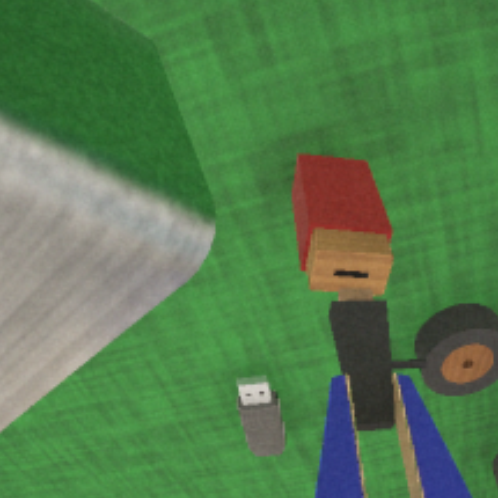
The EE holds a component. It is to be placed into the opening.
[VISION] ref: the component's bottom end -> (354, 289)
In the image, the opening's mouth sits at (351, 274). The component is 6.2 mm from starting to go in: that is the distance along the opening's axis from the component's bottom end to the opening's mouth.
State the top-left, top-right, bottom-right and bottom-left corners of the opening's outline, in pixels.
(334, 269), (369, 272), (367, 278), (333, 275)
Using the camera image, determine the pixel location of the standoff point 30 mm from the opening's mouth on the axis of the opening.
(370, 360)
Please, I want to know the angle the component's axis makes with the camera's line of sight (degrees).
55
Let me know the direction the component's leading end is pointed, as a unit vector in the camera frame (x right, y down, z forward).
[-0.03, -0.81, 0.59]
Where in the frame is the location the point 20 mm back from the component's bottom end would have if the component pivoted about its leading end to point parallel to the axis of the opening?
(366, 348)
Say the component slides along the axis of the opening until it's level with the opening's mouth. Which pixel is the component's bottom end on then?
(350, 274)
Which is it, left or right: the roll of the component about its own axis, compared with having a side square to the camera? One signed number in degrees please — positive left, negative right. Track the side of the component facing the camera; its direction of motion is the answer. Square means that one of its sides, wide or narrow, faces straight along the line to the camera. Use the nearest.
-14
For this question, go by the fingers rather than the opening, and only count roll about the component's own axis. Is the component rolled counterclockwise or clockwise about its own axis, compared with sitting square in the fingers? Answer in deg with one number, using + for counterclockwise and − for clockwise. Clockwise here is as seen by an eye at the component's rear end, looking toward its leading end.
0
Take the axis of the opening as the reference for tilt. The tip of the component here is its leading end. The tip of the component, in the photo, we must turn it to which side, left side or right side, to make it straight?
left
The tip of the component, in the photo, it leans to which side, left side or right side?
right
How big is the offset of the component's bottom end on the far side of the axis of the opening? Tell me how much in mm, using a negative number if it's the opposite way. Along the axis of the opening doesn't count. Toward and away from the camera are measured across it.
0
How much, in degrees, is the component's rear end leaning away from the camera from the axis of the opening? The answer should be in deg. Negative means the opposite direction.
+15
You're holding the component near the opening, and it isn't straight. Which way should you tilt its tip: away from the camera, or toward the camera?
away
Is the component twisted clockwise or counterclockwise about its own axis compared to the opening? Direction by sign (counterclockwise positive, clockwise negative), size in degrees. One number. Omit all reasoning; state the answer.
+5
